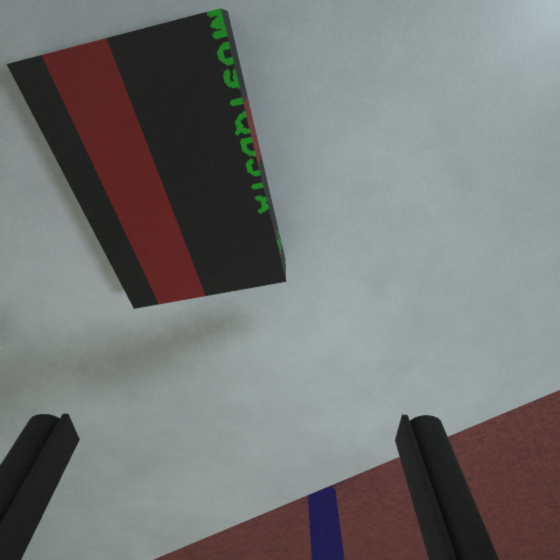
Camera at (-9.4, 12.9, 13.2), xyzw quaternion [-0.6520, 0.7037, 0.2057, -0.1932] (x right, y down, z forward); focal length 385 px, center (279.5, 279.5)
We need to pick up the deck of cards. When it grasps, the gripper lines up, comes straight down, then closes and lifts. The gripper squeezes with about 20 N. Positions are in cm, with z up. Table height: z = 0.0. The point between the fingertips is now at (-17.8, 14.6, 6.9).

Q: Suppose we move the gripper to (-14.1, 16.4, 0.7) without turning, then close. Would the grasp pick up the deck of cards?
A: Yes.
